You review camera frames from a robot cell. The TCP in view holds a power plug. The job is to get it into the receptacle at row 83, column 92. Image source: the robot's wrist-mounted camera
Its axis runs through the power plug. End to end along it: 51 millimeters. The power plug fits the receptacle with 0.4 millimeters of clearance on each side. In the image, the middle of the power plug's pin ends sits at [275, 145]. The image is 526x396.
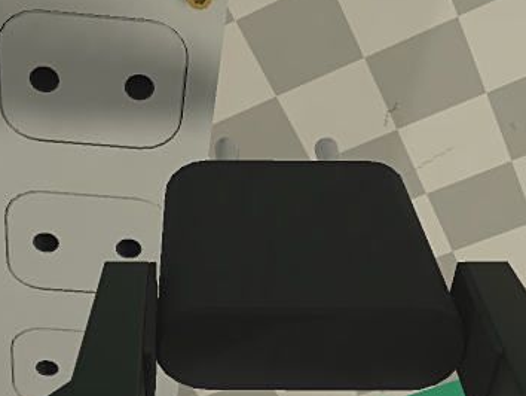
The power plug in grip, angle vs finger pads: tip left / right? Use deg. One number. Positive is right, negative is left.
0
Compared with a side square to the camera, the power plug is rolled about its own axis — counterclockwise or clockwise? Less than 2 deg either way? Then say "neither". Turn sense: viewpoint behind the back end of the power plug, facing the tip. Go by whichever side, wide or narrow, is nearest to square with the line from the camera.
clockwise
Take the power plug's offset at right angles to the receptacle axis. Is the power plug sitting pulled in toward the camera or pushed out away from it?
Pushed out away from the camera, 6 mm.
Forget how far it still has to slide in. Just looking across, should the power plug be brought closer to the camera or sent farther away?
closer
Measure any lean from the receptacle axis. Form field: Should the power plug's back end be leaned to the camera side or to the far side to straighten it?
The back end should be leaned 2° to the far side.
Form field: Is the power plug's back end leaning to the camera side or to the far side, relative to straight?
The back end leans 2° to the camera side.
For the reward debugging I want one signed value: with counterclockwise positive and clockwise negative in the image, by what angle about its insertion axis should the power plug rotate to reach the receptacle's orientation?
-5°
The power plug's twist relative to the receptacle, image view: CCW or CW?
CCW
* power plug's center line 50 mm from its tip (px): [309, 345]
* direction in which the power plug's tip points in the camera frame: [0.01, -0.49, 0.87]
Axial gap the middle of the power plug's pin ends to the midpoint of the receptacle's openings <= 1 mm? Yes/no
no
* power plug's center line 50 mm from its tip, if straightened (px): [310, 355]
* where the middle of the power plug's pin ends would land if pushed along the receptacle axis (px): [270, 113]
